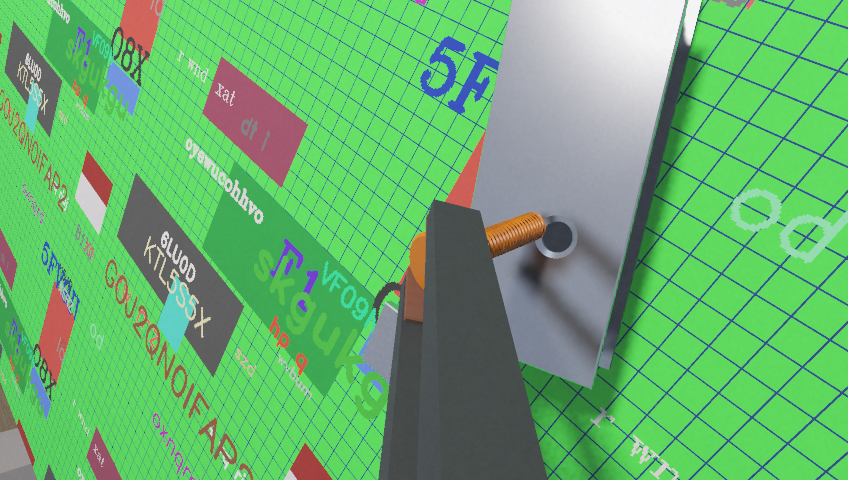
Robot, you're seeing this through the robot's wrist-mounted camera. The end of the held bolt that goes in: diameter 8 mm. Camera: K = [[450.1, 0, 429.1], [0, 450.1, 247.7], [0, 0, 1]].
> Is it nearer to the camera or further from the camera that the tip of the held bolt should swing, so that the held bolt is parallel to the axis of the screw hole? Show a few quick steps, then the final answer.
Tip at [534, 225]
10 mm back along its center line: [512, 234]
If it were straight, that would be at [520, 224]
The difference has a component of 8.7 px further from the camera
At about 3.61 px/mm, that's 8.7 / 3.61 = 2.4 mm
Its rear end leans asin(2.4 / 10) = 14° that way, so its tip points nearer to the camera
Answer: further
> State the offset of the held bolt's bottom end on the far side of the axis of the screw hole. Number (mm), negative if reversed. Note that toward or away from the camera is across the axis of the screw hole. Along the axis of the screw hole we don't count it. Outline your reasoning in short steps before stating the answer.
Tip at [534, 225], screw hole at [555, 236]
Gap along the axis ≈ 4.3 mm
Pushed straight in, it lands at [539, 226]
Its miss has a component of 16.5 px further from the camera
Scale that way ≈ 3.47 px/mm
Offset = 16.5 / 3.47 = 4.8 mm
Answer: 4.8
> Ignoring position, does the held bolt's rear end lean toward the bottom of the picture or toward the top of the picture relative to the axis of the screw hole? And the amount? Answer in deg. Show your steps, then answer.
Tip at [534, 225]
10 mm back along its center line: [512, 234]
If it were straight, that would be at [520, 224]
The difference has a component of 10.0 px toward the bottom of the picture
At about 3.84 px/mm, that's 10.0 / 3.84 = 2.6 mm
Its rear end leans asin(2.6 / 10) = 15° that way, so its tip points toward the top of the picture
Answer: 15° down
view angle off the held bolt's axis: 37°
